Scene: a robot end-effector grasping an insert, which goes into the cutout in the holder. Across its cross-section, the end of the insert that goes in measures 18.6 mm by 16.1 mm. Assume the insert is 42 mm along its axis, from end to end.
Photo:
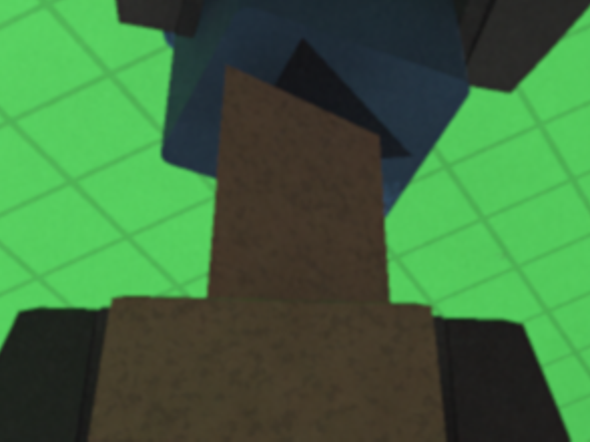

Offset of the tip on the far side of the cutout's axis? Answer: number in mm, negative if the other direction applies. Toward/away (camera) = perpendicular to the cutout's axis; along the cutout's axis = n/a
-3

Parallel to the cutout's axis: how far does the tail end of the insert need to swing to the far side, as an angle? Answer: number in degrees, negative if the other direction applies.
0

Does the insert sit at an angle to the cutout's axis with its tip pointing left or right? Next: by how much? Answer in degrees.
Right, 1°

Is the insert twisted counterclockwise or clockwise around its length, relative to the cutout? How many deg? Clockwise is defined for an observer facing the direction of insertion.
Counterclockwise, 23°

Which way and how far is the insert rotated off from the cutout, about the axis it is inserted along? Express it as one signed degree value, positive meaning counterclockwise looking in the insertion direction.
+23°
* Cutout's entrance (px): (313, 123)
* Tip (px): (276, 133)
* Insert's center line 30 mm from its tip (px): (268, 410)
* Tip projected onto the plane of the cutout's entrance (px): (277, 106)
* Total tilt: 1°
